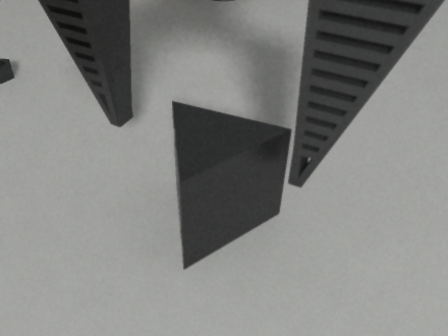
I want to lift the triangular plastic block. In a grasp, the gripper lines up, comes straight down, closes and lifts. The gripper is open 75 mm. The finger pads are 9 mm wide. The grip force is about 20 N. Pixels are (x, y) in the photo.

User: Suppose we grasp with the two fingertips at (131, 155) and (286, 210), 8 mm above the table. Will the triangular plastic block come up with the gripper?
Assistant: Yes
